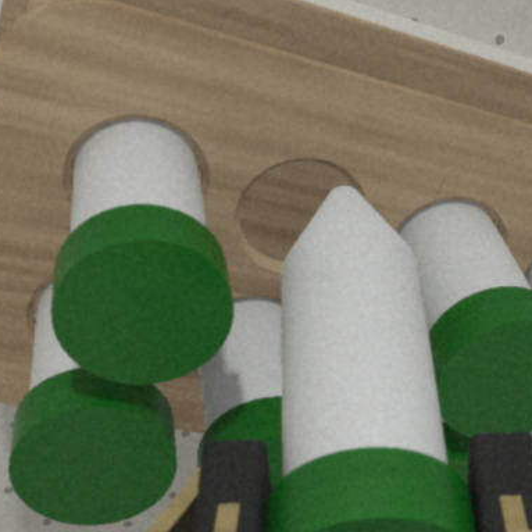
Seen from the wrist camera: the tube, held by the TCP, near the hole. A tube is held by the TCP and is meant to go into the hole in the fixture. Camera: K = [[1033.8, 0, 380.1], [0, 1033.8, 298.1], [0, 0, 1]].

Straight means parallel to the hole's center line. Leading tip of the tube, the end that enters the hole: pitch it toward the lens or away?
Away
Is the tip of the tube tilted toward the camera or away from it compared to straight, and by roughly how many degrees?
Toward the camera, 6°
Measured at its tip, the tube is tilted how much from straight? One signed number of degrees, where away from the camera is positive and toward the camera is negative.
-6°
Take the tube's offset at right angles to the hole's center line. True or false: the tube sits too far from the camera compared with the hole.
False
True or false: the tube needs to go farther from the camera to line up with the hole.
True
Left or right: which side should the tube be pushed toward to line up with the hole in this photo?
left
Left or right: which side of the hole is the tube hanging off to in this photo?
right
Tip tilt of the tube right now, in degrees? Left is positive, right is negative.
-10°
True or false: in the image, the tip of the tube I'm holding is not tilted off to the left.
True
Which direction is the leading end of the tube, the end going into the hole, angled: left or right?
right
